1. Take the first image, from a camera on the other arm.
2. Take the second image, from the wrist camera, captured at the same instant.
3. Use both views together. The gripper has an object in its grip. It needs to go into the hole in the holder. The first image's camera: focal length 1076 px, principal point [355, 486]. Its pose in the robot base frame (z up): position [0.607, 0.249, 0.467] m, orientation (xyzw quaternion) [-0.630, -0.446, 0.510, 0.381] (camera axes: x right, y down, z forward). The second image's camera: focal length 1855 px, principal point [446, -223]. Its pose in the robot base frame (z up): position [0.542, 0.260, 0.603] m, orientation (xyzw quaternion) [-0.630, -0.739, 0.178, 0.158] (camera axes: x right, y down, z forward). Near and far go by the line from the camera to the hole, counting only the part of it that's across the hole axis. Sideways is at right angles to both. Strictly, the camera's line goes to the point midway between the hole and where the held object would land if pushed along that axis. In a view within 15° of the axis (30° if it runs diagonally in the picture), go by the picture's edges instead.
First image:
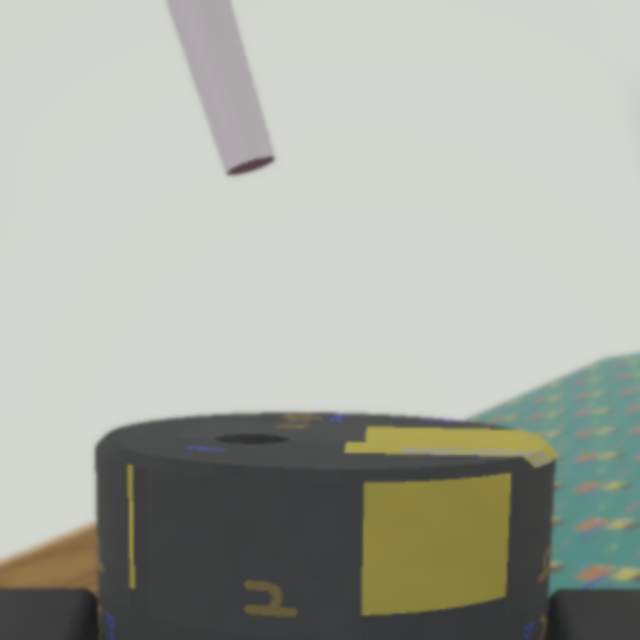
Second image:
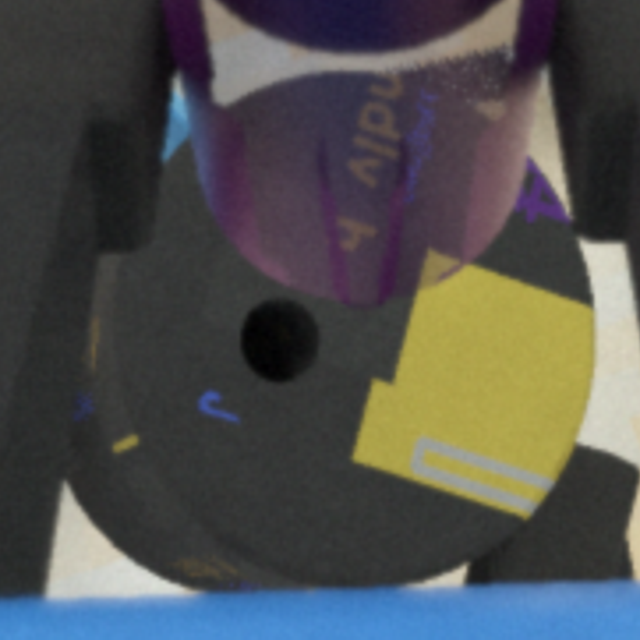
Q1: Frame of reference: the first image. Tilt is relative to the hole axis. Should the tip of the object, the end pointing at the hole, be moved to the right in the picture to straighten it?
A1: No
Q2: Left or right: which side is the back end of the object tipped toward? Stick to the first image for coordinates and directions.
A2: Left
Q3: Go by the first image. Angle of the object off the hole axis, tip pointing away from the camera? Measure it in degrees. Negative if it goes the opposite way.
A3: -6
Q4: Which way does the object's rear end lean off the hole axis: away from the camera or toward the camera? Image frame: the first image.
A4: Away
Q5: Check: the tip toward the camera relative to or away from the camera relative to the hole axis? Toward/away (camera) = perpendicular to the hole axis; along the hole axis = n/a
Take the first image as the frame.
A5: Away
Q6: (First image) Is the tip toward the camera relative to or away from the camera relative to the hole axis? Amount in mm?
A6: Away, 1 mm
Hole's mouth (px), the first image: [252, 439]
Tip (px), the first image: [250, 166]
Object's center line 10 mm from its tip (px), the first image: [212, 46]
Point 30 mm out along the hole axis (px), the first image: [253, 65]
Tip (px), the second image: [363, 278]
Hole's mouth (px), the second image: [280, 340]
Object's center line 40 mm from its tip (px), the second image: [361, 17]
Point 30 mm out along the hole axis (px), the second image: [398, 277]
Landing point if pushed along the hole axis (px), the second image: [280, 324]
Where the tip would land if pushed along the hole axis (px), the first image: [249, 437]
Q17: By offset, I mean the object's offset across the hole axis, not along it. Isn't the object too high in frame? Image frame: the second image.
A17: Yes
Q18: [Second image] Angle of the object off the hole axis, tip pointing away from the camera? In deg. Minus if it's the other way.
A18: 11
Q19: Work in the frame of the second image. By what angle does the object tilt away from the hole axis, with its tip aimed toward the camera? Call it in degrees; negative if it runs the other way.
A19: -11
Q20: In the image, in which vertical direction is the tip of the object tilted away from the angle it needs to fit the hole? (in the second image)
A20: Down
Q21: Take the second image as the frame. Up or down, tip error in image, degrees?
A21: Down 16°
